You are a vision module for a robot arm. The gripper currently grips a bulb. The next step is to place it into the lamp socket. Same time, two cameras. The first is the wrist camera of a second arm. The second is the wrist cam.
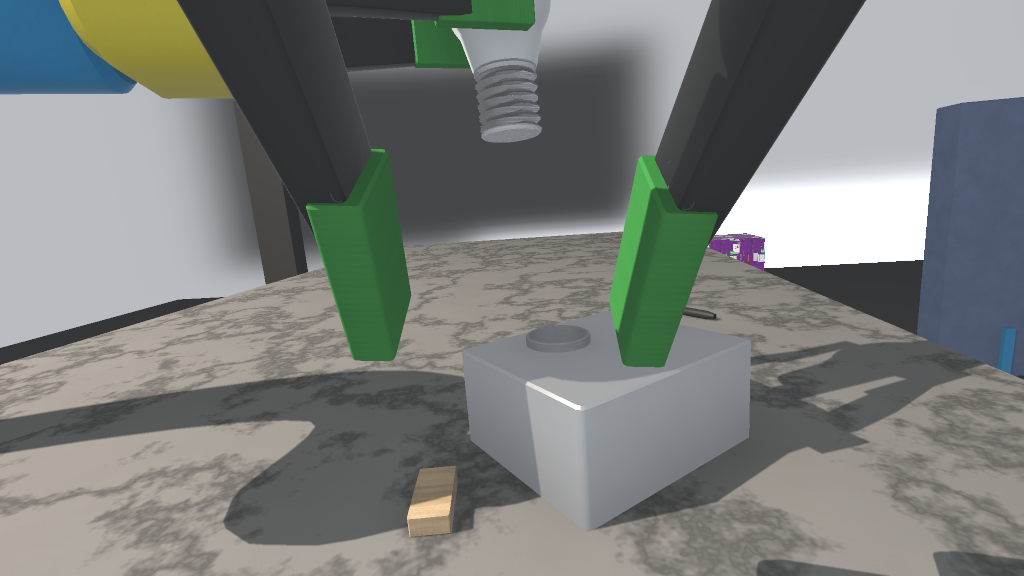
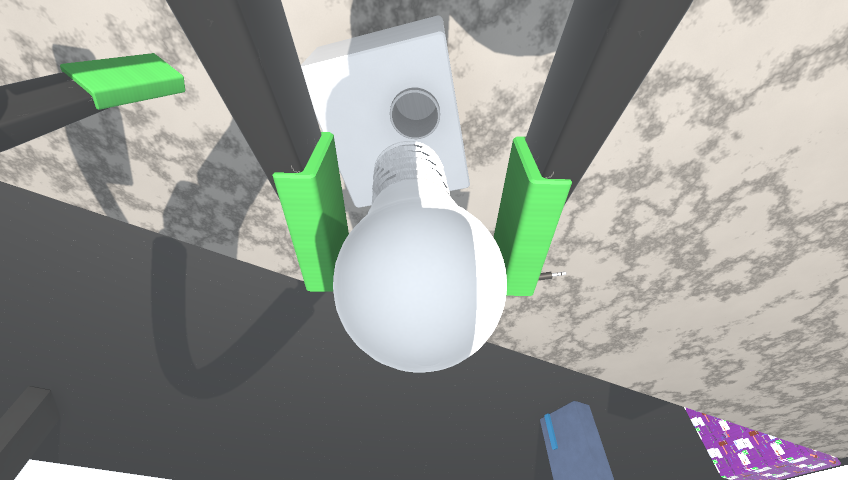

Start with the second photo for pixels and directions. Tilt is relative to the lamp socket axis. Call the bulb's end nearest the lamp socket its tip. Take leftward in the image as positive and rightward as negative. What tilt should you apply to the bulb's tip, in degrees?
-6°
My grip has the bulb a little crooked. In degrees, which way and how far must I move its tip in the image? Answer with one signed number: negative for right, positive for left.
-6°
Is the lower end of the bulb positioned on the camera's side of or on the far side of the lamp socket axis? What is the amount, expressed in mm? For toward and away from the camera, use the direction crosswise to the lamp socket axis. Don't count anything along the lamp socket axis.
15.3 mm to the camera's side
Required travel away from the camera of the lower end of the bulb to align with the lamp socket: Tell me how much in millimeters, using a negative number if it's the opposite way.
15.3
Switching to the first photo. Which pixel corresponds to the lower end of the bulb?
[511, 135]
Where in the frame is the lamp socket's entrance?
[557, 333]
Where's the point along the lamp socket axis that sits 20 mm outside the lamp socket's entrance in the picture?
[555, 291]
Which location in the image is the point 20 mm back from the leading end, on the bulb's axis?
[506, 86]
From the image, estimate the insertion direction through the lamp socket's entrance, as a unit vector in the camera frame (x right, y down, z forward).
[0.08, 0.98, 0.19]
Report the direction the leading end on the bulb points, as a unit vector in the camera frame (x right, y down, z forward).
[0.11, 0.99, 0.09]
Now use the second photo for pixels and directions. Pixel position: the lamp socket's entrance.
[414, 116]
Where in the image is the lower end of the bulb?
[408, 171]
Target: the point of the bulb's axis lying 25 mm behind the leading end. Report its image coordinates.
[412, 213]
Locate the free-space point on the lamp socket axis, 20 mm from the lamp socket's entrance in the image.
[413, 130]
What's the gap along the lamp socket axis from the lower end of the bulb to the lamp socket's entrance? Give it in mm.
87.8 mm
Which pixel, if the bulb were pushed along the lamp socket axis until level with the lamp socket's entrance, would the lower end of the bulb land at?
[414, 88]
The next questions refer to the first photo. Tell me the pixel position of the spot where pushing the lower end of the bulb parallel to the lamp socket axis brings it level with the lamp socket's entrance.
[526, 339]
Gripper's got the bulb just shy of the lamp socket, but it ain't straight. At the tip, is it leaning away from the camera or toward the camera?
Toward
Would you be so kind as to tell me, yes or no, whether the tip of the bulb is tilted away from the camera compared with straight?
No
